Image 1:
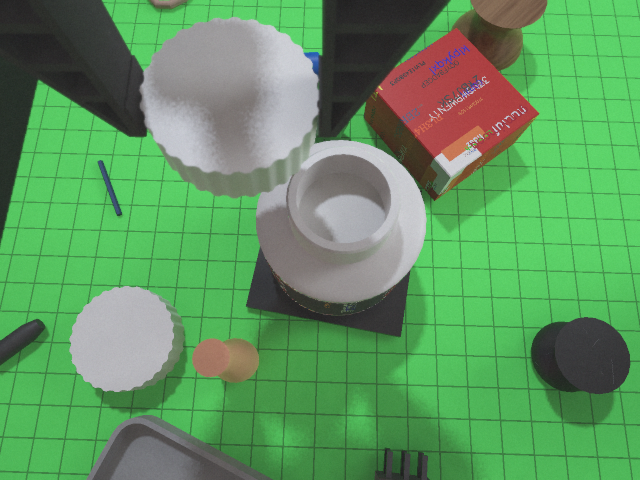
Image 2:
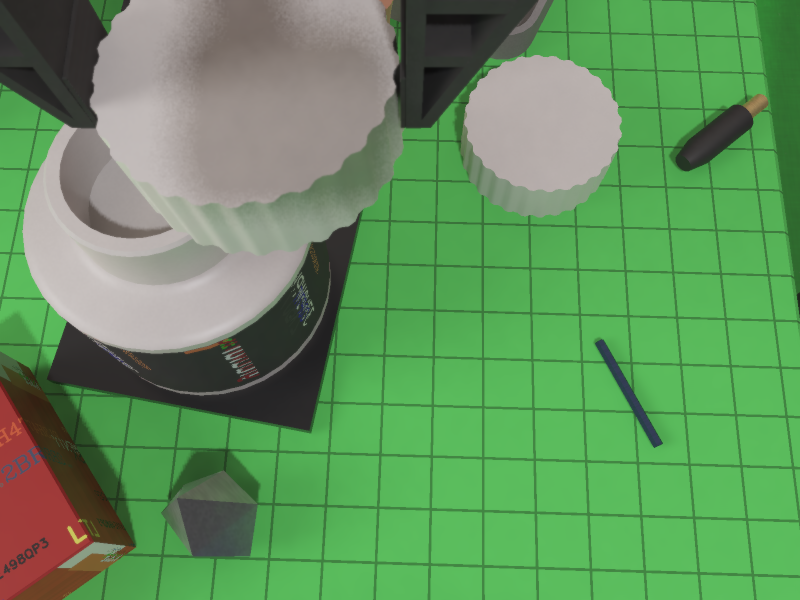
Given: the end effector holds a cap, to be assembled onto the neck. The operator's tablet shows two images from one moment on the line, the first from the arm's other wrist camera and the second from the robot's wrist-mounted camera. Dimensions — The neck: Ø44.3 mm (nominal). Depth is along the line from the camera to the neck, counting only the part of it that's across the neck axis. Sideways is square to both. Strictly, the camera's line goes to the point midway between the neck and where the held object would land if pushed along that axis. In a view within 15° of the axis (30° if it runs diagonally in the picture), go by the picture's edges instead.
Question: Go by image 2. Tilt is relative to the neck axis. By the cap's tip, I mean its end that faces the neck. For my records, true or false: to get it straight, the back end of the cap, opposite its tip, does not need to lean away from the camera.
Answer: True
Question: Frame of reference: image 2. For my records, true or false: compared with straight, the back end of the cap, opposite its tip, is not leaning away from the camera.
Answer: False
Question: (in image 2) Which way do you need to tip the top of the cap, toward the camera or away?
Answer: toward
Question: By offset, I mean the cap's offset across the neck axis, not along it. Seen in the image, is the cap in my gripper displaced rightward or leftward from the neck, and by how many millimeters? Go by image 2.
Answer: Rightward, 26.2 mm
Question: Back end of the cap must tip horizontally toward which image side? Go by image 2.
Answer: Right
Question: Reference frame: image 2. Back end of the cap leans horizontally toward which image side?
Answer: Left
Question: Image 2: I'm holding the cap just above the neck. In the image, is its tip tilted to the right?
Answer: Yes
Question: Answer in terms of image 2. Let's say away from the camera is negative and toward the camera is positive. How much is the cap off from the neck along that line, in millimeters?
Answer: +26.2 mm
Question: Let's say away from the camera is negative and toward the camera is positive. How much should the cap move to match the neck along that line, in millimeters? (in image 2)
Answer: -26.2 mm
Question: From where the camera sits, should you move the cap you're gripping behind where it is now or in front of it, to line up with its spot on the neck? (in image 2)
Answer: Behind
